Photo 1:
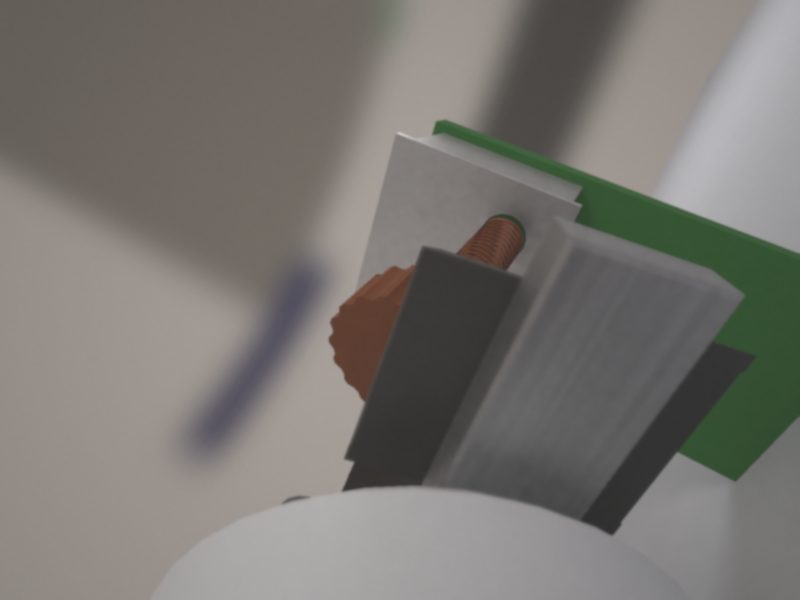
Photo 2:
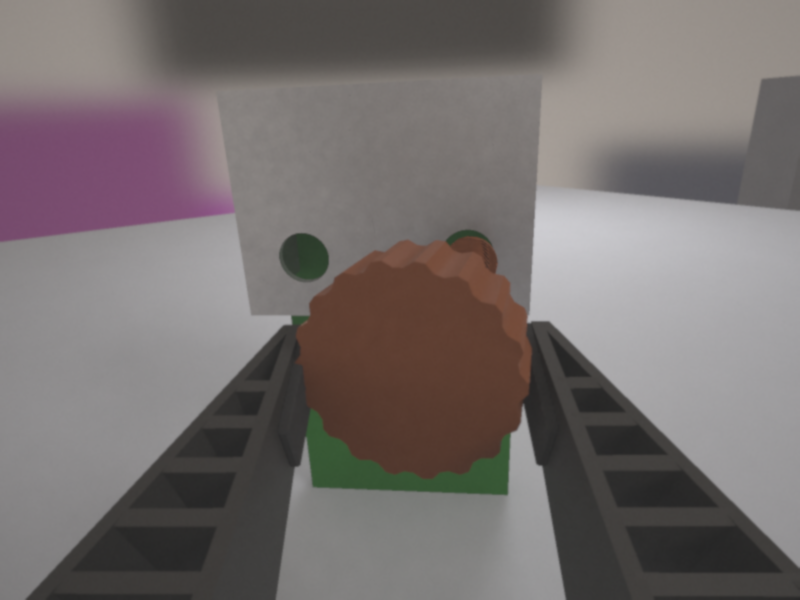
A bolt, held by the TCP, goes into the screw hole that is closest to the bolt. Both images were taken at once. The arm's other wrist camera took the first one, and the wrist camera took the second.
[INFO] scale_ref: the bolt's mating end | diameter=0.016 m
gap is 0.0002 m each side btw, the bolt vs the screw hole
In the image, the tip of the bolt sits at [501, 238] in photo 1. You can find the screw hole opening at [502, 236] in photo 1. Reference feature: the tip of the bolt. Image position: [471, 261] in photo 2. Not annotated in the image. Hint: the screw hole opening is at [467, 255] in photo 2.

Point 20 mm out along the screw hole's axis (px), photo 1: [486, 253]
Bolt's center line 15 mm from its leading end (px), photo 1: [485, 257]
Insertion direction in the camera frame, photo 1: [0.43, -0.36, 0.82]
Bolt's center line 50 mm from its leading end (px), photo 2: [435, 323]
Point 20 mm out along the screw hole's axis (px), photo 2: [469, 275]
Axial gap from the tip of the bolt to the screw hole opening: 5.0 mm
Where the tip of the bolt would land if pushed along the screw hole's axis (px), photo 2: [471, 257]
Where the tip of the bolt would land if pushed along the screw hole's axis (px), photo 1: [505, 234]

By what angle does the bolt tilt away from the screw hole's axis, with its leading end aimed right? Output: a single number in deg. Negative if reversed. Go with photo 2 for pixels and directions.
10

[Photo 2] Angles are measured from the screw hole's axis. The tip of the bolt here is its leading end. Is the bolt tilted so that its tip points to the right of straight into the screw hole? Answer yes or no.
yes

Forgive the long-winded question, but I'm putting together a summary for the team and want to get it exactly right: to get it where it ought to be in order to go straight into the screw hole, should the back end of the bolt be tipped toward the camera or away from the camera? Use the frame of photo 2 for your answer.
Away

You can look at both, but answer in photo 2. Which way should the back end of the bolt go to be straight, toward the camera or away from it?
Away from the camera, by 2°.

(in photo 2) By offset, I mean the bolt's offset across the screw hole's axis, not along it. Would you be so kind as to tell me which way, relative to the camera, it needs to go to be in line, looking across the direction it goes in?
Toward the camera

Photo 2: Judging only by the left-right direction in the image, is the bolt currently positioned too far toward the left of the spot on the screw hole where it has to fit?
No

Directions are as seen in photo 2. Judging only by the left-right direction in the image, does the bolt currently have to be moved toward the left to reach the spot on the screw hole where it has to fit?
Yes

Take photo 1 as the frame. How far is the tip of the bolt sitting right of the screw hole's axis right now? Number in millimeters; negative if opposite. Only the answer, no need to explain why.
0.8

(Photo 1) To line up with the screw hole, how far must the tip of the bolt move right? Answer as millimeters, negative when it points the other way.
-0.8
